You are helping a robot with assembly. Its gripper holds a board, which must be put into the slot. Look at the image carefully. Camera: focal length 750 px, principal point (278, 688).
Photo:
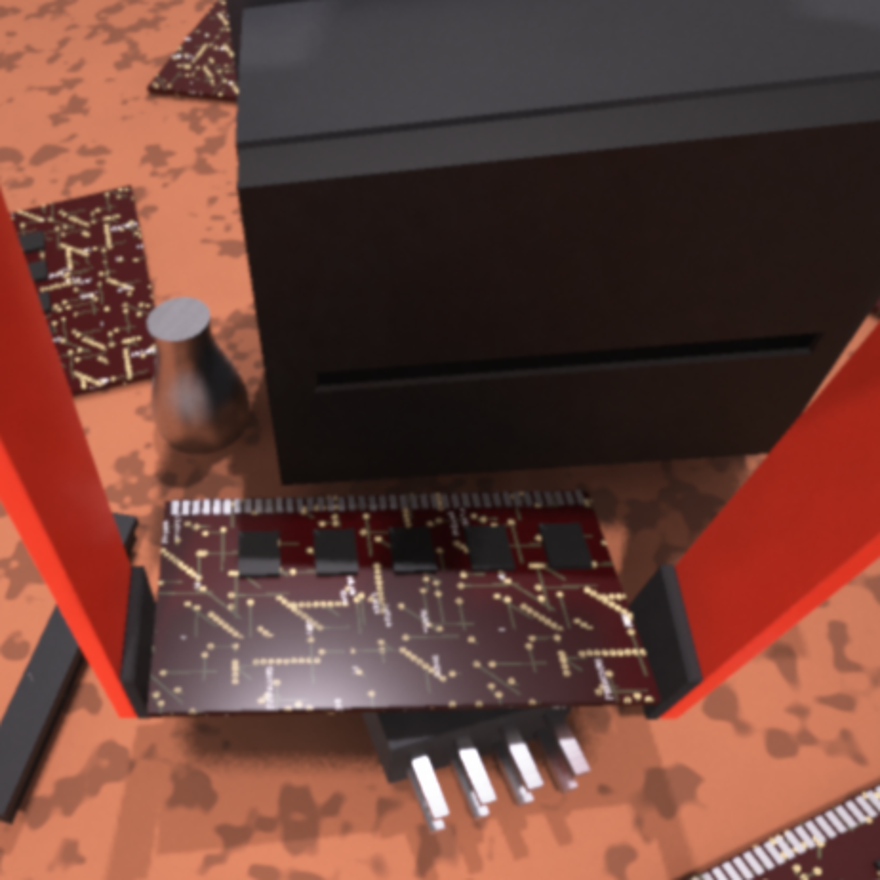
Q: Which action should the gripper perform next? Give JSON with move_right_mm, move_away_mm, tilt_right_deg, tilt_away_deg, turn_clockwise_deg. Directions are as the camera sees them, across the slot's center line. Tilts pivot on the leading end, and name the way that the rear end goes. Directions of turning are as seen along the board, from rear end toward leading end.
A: {"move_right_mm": 34.9, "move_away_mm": -13.2, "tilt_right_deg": -4, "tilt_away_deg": 6, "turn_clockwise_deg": -5}
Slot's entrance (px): (557, 363)
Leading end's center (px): (375, 497)
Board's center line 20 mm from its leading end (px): (386, 575)
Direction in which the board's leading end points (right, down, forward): [-0.02, -0.84, 0.54]
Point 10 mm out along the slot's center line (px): (566, 405)
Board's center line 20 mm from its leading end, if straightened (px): (381, 583)
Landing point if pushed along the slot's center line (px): (373, 457)
